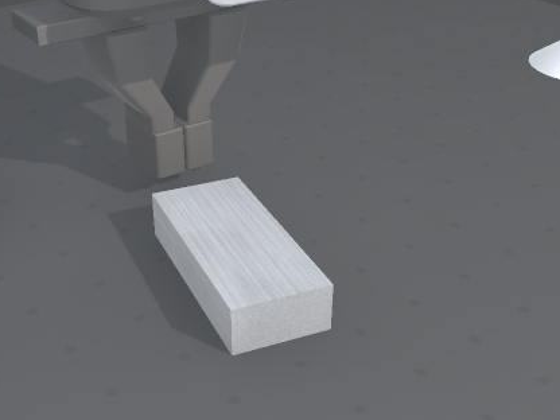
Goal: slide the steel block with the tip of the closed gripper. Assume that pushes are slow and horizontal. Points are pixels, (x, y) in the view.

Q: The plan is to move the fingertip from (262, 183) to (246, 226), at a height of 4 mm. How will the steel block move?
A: It slides, and turns counterclockwise by about 20° (seen from above).
